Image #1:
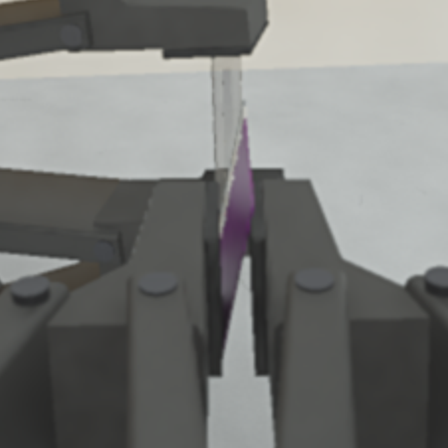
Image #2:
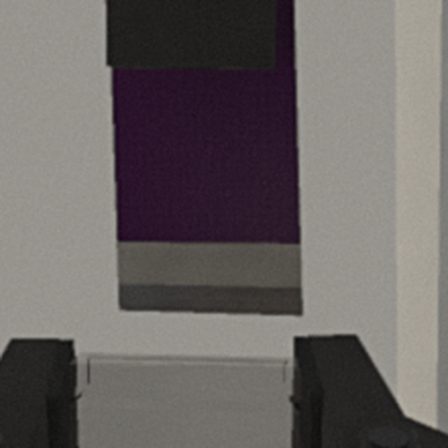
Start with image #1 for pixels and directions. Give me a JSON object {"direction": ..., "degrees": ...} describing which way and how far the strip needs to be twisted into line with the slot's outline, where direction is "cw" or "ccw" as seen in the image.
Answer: {"direction": "ccw", "degrees": 12}
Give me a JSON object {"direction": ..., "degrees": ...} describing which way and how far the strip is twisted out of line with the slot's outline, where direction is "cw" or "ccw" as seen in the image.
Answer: {"direction": "cw", "degrees": 12}
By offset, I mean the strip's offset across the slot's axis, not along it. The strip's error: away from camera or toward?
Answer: Away from the camera.
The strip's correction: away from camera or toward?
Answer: Toward the camera.
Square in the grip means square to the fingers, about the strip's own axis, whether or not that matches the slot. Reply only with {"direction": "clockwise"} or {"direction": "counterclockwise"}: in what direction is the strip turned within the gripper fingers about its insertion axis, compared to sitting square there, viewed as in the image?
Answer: {"direction": "clockwise"}
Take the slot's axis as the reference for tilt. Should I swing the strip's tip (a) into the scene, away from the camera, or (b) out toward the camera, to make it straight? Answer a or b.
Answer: b
